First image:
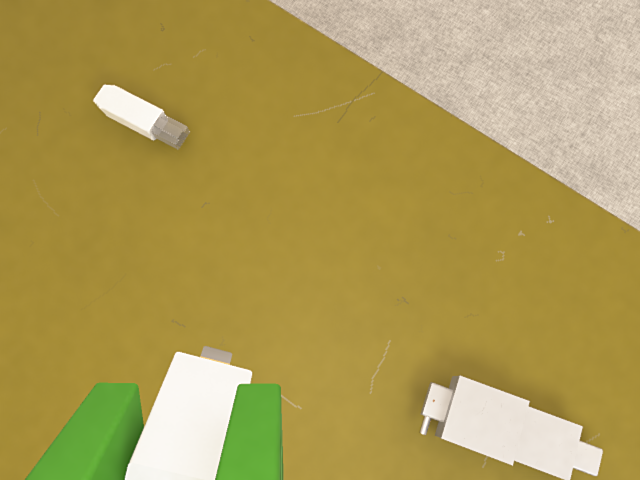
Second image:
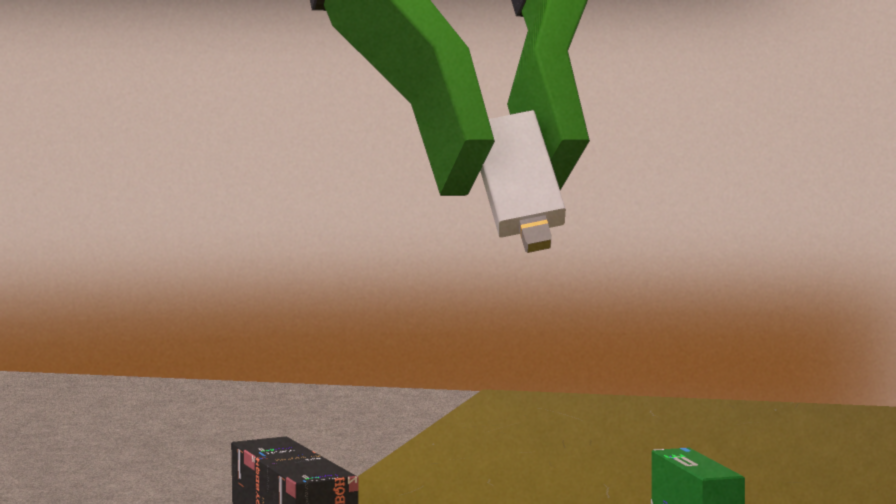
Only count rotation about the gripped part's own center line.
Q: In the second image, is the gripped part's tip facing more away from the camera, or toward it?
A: toward

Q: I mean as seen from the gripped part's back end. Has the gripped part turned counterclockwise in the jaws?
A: no

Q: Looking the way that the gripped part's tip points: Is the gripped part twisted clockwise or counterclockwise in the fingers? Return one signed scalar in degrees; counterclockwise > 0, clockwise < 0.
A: -17
